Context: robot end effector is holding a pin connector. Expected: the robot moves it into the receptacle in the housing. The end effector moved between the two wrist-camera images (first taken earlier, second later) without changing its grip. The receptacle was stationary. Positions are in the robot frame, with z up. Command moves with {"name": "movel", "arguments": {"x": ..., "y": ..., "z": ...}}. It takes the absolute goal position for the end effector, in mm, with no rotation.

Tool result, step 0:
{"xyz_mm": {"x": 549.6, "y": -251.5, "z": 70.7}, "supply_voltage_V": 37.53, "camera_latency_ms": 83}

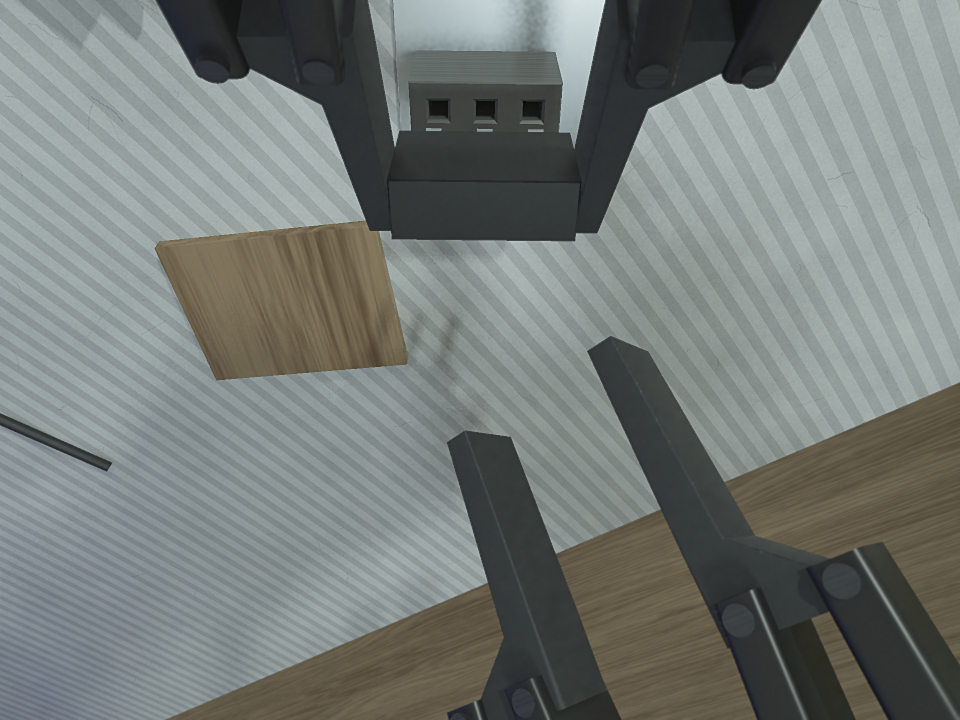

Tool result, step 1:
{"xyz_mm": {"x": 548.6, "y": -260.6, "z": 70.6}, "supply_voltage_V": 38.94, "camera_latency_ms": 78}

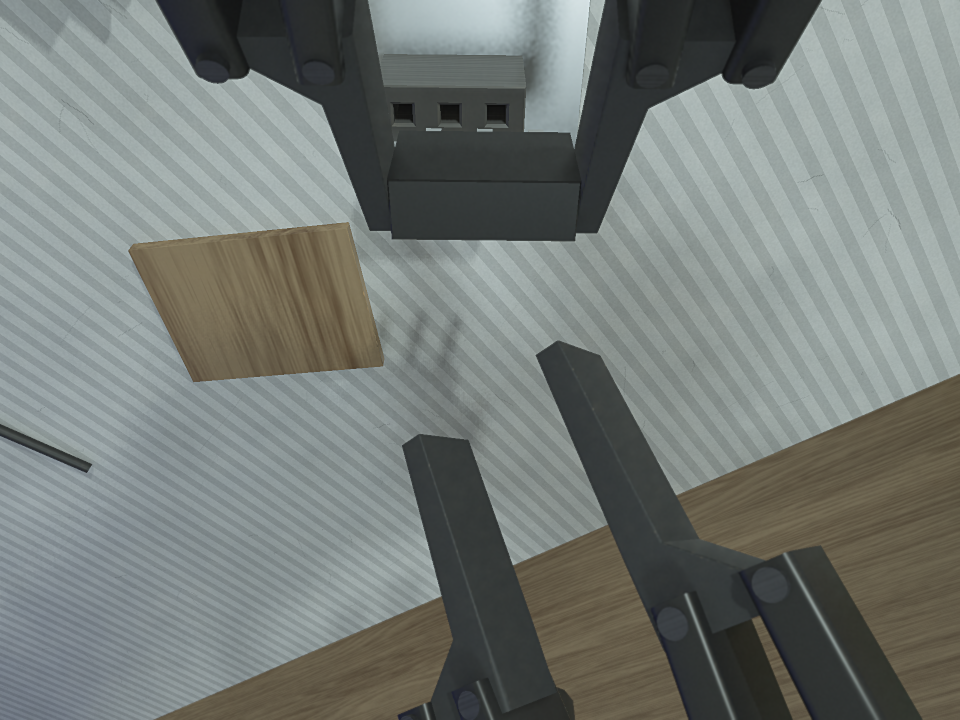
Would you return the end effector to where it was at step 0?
{"name": "movel", "arguments": {"x": 549.6, "y": -251.5, "z": 70.7}}
